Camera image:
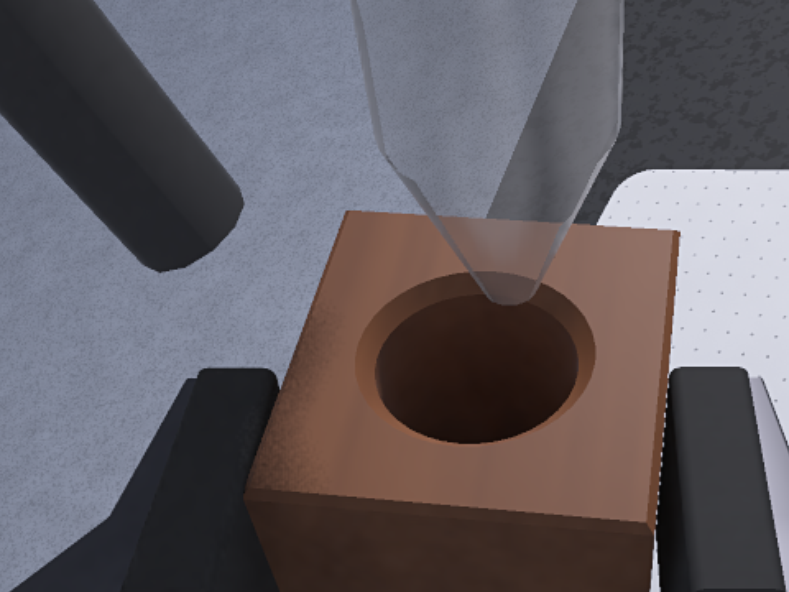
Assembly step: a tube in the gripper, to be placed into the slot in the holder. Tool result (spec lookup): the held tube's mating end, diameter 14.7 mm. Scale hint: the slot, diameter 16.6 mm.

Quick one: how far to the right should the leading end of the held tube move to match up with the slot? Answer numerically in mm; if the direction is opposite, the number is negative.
-3.1

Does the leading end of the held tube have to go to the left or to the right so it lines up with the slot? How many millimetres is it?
3.1 mm left

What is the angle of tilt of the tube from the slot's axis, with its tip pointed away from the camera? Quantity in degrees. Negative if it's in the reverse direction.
-1

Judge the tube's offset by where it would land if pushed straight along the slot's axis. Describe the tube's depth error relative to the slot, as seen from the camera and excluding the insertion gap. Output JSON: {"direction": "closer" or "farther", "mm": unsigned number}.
{"direction": "closer", "mm": 5.9}

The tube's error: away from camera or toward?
Toward the camera.
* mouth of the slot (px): x=475, y=353
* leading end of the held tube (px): x=510, y=286
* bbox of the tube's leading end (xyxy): [483, 269, 537, 305]
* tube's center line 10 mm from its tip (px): x=501, y=163
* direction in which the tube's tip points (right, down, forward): [0.03, 0.61, 0.79]
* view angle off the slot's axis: 44°
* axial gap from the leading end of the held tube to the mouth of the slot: 12.1 mm
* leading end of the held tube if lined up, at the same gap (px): x=461, y=234
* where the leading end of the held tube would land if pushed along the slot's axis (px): x=519, y=404
